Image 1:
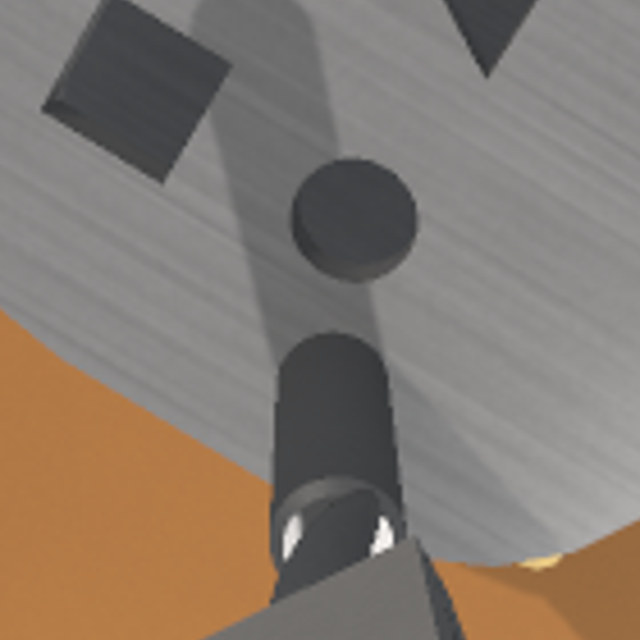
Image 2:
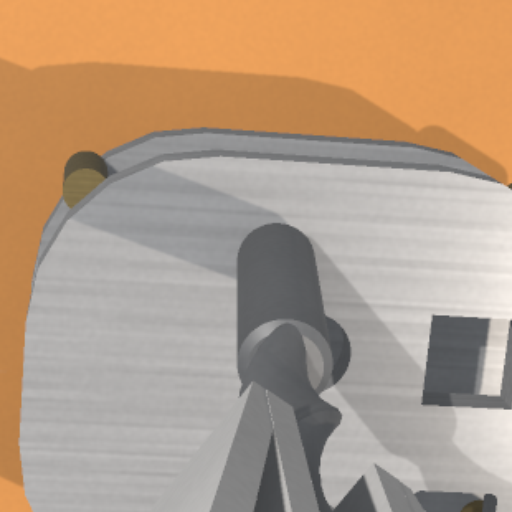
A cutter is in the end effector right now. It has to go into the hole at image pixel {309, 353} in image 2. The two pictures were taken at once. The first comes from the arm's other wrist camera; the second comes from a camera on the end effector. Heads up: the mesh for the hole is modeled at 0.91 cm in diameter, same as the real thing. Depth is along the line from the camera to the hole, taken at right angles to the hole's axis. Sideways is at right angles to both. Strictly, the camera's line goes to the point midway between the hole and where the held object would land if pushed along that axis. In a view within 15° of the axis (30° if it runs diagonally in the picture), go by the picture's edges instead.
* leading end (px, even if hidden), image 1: (332, 382)
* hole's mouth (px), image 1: (353, 221)
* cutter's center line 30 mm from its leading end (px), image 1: (338, 542)
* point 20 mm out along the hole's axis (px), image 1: (320, 303)
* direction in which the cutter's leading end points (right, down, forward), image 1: [0.02, -0.30, 0.95]
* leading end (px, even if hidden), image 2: (276, 258)
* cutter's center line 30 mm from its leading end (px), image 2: (285, 364)
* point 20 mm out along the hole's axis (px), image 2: (341, 416)
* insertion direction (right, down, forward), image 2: [-0.09, -0.23, 0.97]
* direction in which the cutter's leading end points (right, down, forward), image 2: [0.02, -0.30, 0.95]
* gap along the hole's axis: 1.6 mm
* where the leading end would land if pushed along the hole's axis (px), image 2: (273, 254)
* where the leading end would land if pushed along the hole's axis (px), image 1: (335, 375)

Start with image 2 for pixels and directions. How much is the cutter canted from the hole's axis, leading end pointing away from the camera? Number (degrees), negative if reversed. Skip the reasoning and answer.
-1

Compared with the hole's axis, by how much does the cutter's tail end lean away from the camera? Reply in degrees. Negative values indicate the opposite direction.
+1

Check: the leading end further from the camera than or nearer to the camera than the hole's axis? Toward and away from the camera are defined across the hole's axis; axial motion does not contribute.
nearer

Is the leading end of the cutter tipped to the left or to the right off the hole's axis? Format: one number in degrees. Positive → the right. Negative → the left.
+7

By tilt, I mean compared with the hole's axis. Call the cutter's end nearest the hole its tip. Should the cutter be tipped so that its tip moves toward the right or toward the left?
Its tip should move toward the left.

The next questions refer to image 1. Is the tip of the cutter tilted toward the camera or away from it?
away

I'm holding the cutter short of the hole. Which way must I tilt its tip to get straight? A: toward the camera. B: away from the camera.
A
